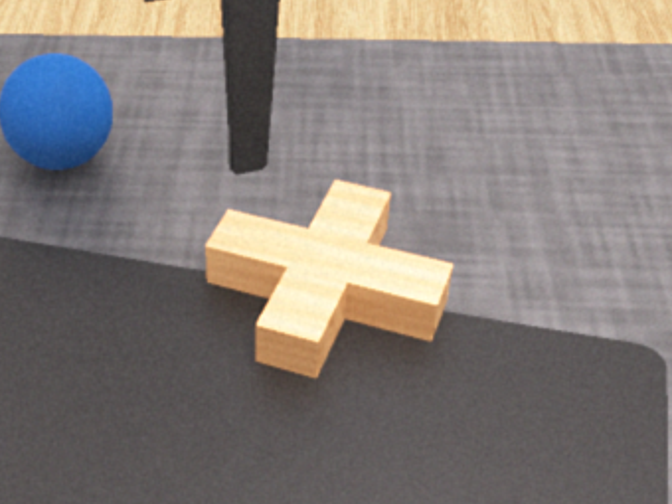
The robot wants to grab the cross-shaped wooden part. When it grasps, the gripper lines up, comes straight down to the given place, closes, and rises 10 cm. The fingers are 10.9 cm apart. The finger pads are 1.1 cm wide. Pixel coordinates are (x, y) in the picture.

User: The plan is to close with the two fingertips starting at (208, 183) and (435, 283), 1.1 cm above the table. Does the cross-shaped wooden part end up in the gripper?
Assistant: No
